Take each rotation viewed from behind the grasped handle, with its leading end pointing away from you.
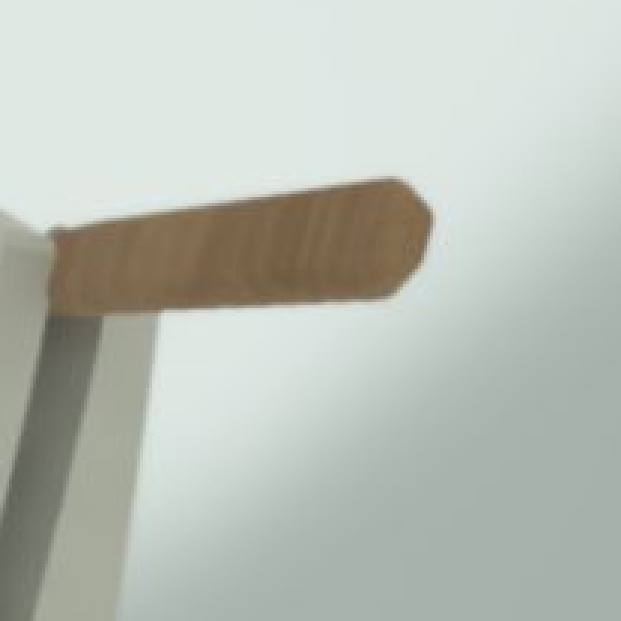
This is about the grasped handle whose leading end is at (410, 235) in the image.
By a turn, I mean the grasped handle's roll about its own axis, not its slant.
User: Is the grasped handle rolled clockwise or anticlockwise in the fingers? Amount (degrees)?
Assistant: 8° anticlockwise
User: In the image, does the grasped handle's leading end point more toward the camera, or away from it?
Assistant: toward
